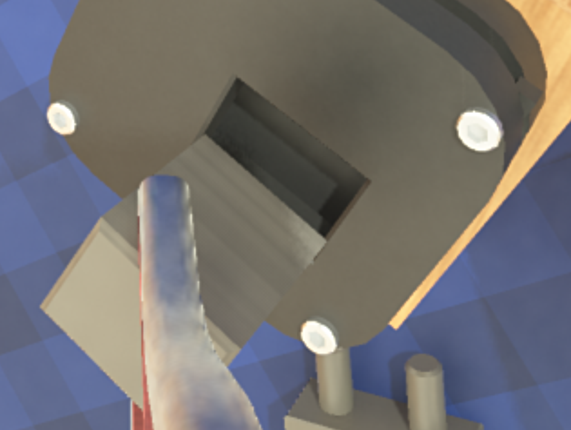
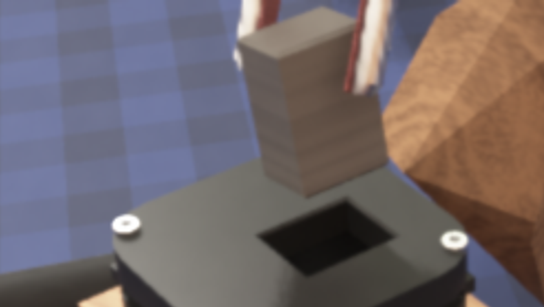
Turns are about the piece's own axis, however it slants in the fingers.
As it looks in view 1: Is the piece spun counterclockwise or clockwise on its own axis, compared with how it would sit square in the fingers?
clockwise
